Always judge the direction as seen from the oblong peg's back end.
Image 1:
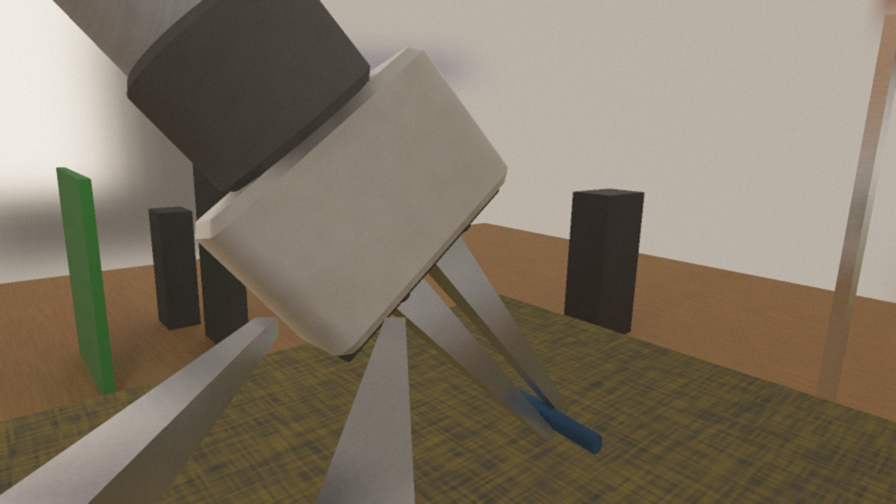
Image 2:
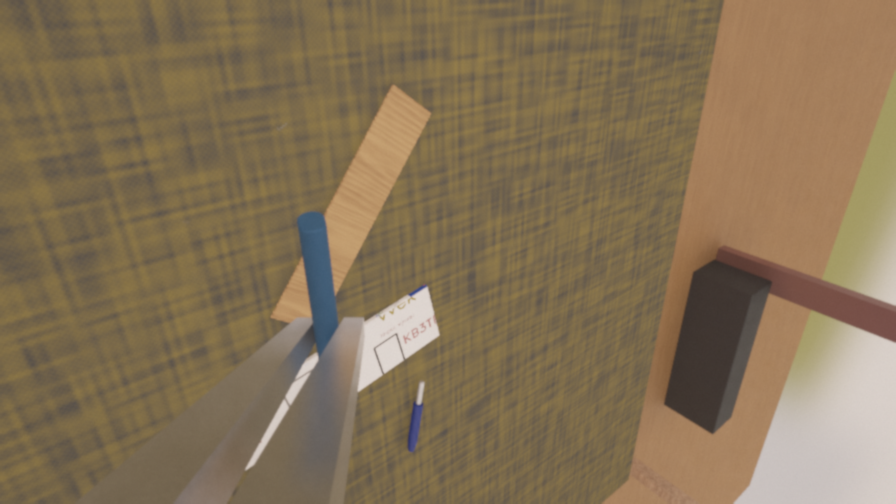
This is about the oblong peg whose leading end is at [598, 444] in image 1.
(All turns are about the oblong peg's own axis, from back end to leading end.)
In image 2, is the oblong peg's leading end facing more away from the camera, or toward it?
Away

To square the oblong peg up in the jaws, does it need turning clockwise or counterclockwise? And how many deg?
Clockwise, 17.7°
